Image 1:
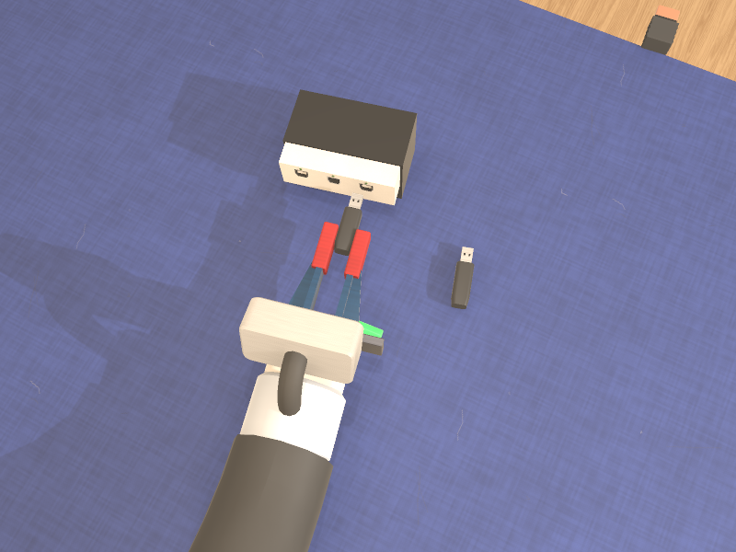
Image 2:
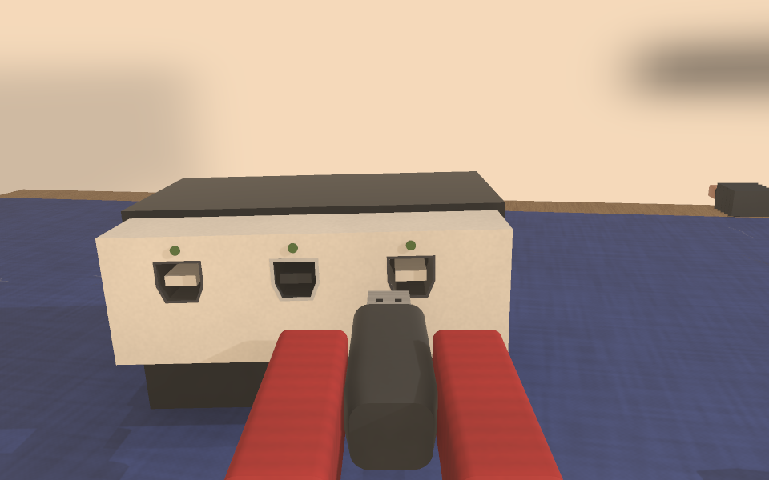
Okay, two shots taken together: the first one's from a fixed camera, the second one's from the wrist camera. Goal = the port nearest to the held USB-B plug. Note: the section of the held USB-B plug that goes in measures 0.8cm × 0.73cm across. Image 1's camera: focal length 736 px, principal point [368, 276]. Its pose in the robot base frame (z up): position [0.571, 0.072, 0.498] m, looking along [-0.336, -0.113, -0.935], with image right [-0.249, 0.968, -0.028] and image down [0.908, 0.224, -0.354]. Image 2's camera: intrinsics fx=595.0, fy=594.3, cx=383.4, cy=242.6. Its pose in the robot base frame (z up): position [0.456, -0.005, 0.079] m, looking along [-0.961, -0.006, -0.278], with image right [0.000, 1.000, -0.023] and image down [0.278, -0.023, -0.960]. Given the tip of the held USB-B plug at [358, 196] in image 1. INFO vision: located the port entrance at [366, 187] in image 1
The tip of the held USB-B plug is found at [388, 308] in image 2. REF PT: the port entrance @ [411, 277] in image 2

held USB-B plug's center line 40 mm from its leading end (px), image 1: [343, 246]
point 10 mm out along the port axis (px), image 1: [362, 200]
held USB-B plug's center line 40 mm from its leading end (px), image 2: [391, 418]
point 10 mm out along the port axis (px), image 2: [413, 294]
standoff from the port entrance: 6 mm
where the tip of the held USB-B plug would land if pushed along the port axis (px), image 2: [388, 297]
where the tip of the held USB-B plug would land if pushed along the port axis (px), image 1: [360, 189]

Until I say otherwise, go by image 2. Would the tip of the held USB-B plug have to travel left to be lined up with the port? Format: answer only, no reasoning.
no

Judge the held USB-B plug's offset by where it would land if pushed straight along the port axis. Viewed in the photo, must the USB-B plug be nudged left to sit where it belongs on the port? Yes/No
No

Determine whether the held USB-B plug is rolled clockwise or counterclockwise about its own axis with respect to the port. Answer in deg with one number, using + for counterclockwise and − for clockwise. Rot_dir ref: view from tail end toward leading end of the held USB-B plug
-1.3

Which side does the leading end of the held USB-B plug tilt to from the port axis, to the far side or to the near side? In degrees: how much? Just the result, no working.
far side, 1.2 degrees

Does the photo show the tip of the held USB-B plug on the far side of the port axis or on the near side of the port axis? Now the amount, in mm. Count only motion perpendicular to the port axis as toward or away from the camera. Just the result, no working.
far side, 4 mm

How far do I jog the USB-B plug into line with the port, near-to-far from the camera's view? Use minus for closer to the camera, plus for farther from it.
-4 mm

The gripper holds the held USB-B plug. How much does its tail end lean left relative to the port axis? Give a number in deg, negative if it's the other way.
-0.1

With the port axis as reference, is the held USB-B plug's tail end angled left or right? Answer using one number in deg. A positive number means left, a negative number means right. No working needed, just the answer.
-0.1

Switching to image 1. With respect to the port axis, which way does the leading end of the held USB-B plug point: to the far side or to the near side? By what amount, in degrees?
far side, 1.2 degrees

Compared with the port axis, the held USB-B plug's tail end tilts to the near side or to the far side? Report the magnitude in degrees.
near side, 1.2 degrees
